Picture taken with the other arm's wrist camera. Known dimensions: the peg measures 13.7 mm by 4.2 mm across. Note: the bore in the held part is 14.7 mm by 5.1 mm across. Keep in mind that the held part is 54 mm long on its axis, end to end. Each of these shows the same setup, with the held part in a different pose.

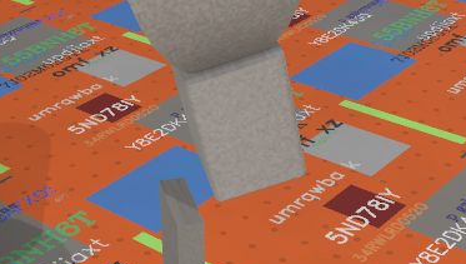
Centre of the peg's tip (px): (180, 200)
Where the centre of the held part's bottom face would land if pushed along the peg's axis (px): (244, 181)
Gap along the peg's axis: 5.5 mm

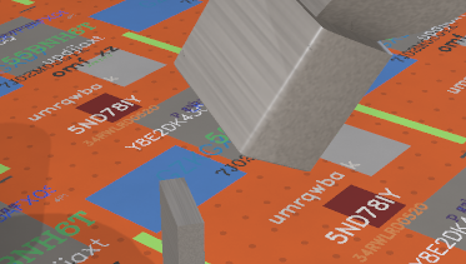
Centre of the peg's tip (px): (180, 200)
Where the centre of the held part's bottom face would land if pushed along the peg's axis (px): (238, 200)
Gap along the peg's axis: 14.3 mm

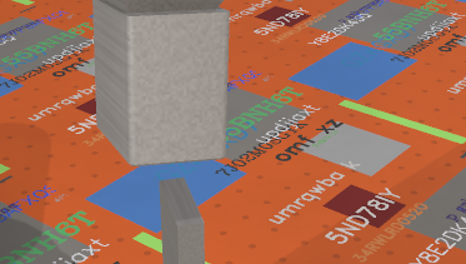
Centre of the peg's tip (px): (180, 200)
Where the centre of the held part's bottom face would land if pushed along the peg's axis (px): (160, 205)
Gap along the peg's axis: 11.1 mm

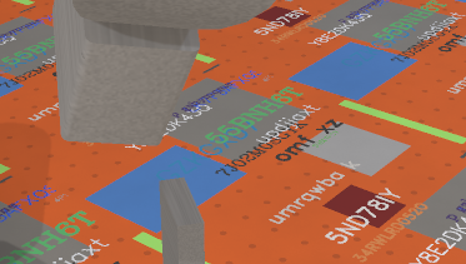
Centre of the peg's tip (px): (180, 200)
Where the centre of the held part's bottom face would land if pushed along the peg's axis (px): (116, 207)
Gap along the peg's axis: 22.0 mm

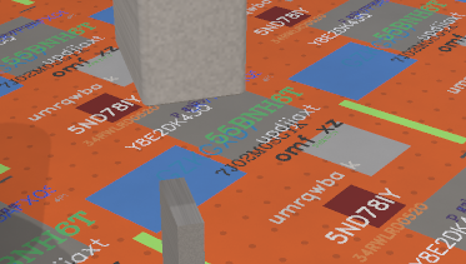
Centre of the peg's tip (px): (180, 200)
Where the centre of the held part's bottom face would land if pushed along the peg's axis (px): (180, 200)
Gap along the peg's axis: 22.5 mm
